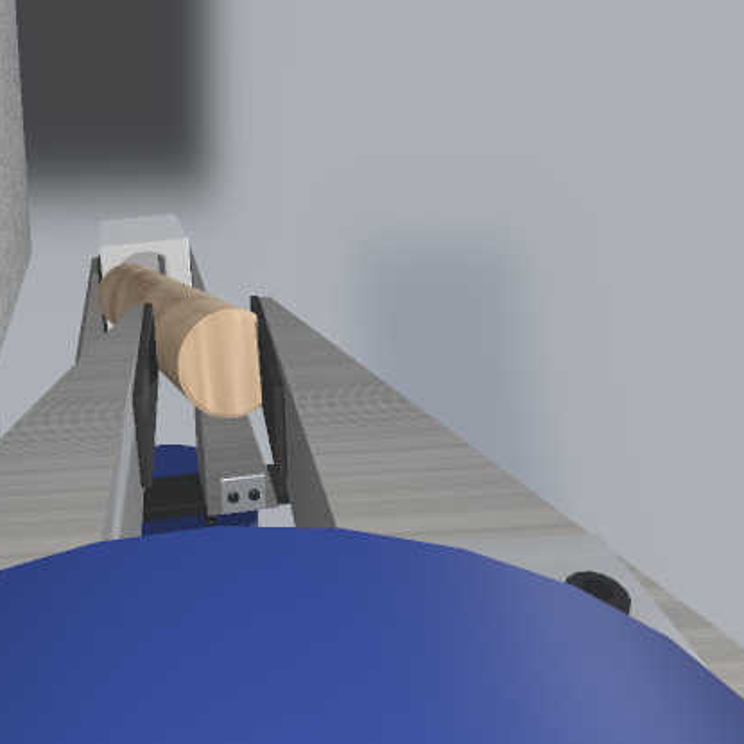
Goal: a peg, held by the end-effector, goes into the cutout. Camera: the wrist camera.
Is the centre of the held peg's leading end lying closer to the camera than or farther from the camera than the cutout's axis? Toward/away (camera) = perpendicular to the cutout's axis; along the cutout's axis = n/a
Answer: Farther
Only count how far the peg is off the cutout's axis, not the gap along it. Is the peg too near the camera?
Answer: No
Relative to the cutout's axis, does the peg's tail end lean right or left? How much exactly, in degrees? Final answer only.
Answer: 10.2° right
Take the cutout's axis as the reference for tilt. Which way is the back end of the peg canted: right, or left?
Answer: It's canted right.
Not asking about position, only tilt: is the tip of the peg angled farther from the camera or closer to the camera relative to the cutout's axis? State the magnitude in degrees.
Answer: 6.7° farther
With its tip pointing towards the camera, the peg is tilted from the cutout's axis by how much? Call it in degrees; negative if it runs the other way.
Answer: -6.7
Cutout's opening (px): (147, 285)
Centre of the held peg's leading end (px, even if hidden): (129, 295)
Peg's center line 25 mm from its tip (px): (145, 306)
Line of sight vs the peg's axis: 13.0°
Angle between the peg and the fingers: 19.8°
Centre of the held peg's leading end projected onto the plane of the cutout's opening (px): (128, 293)
